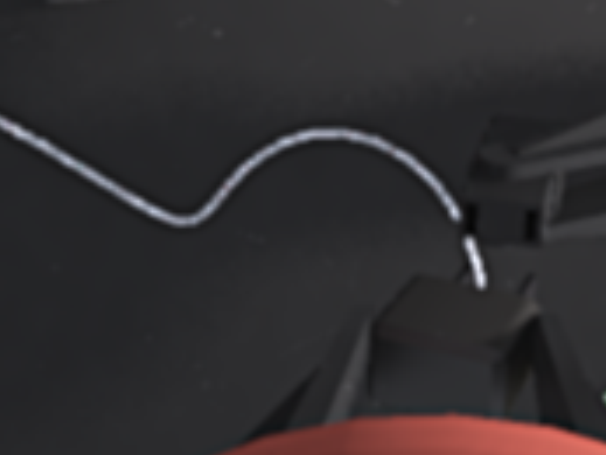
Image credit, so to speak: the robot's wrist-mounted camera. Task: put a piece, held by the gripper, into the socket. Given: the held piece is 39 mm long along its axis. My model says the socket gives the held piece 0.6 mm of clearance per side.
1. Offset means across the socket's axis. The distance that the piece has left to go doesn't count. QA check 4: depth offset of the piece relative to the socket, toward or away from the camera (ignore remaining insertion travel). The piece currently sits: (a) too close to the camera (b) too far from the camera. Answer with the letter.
b
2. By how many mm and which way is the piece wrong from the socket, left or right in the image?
4.1 mm right
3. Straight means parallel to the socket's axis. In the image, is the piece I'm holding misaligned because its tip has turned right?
Yes
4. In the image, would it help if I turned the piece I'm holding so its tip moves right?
No
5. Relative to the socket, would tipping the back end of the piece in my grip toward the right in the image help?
Yes
